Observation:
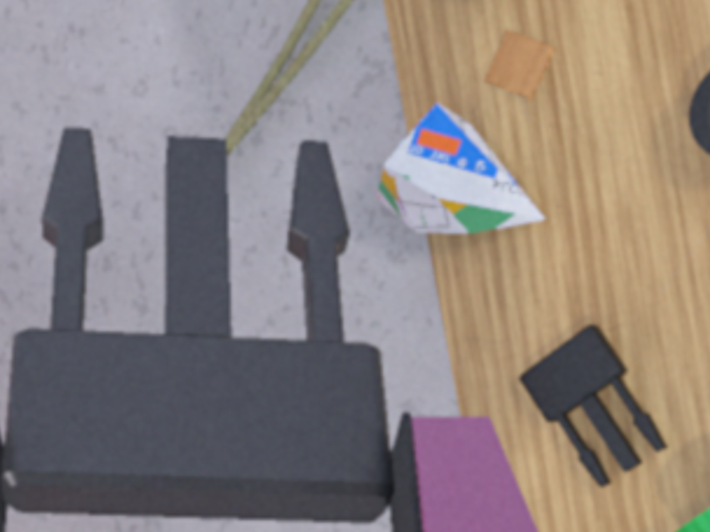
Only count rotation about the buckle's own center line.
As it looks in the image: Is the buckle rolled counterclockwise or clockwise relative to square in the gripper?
clockwise
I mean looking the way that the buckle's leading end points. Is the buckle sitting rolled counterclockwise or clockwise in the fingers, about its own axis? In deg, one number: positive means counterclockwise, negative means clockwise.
-4.6
